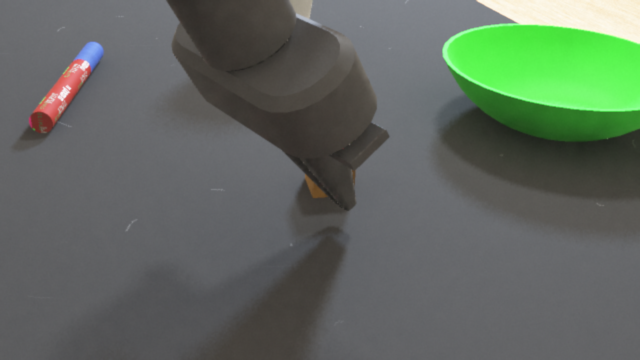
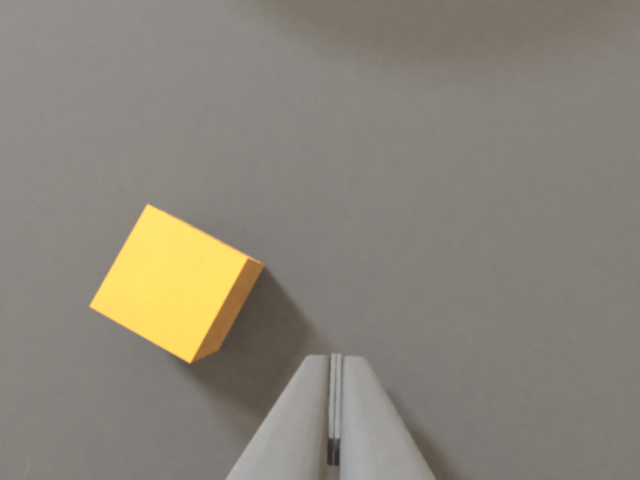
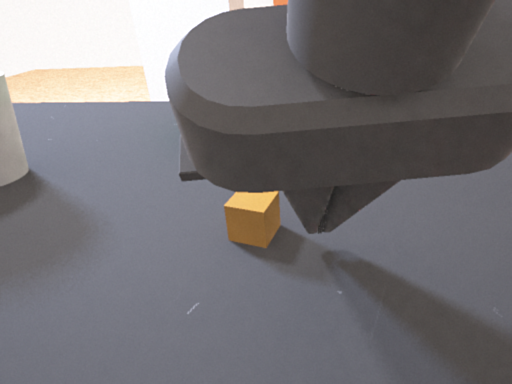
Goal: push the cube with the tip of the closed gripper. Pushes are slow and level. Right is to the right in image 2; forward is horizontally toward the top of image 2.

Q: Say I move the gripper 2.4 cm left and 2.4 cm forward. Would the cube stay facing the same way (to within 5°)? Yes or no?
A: No

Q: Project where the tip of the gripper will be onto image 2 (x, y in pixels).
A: (235, 264)
